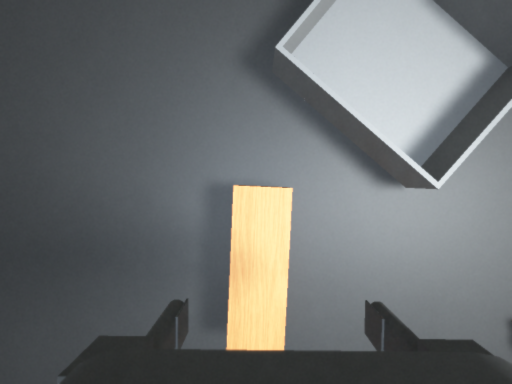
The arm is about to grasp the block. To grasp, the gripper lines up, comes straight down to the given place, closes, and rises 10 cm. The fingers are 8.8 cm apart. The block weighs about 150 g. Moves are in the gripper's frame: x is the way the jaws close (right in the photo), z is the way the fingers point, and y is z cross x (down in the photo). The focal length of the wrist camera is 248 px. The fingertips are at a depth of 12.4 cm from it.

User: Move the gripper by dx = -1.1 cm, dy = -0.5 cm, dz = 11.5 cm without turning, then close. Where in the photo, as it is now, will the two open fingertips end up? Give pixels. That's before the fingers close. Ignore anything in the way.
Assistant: [210, 245] and [302, 246]

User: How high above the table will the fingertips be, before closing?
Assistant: 0.4 cm

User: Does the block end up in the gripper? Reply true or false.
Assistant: true

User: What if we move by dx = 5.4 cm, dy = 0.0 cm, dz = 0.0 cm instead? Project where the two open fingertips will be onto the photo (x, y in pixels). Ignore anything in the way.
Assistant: [297, 315] and [474, 317]

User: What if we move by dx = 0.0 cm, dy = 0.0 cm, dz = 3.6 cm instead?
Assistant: [204, 284] and [340, 285]
